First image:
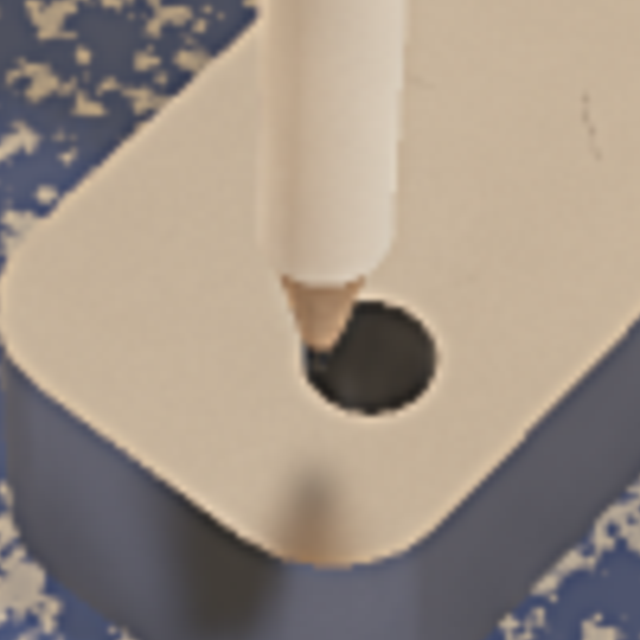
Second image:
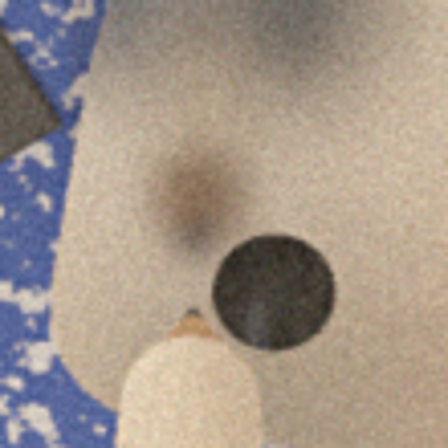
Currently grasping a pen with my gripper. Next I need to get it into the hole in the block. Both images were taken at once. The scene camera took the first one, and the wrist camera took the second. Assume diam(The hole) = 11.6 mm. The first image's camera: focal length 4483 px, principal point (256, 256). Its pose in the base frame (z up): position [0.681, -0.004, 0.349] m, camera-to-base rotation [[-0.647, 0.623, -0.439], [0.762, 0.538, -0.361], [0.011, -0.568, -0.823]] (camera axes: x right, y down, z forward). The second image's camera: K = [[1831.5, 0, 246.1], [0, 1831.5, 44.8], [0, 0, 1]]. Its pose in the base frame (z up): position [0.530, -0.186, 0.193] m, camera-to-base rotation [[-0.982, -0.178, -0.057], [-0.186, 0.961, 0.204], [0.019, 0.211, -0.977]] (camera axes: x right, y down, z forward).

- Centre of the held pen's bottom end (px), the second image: (193, 313)
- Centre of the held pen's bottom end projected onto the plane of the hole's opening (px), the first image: (316, 416)
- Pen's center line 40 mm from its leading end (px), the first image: (330, 73)
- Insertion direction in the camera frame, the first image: [-0.01, 0.57, 0.82]
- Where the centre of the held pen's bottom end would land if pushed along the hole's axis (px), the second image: (194, 283)

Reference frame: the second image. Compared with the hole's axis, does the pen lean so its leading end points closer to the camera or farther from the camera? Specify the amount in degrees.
0°
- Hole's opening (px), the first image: (369, 357)
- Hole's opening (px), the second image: (274, 293)

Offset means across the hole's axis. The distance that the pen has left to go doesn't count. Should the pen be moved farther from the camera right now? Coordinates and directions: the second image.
Yes

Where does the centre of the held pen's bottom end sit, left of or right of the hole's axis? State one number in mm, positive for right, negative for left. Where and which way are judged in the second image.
-7

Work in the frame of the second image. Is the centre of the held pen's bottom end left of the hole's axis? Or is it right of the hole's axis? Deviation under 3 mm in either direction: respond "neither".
Left
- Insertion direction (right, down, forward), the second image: [-0.02, -0.21, 0.98]
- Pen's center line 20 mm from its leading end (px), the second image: (190, 403)
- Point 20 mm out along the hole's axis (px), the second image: (282, 376)
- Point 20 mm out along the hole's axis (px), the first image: (377, 221)
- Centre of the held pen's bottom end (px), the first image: (318, 365)
